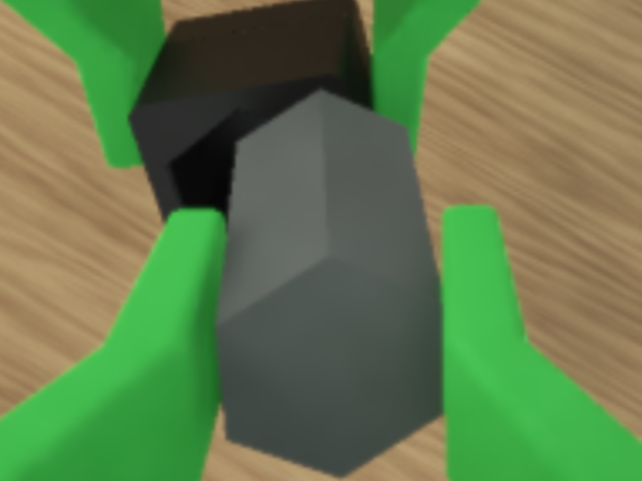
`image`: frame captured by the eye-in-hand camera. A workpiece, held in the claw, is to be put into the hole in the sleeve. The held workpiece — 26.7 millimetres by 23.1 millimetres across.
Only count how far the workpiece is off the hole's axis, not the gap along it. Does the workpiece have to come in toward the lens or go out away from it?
out
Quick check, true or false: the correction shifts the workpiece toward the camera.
False
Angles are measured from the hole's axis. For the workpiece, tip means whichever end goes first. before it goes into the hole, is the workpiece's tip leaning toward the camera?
no
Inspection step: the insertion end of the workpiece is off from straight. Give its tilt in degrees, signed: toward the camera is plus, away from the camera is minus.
-8.6°
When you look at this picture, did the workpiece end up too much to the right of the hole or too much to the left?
right
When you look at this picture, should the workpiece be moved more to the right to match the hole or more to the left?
left
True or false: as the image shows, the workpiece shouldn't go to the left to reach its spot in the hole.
False
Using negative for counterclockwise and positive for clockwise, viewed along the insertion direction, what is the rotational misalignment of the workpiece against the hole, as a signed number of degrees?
+9.6°
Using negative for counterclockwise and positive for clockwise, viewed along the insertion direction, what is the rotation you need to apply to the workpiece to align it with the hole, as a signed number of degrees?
-9.6°
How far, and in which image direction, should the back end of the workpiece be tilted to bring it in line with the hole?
5.7° to the left
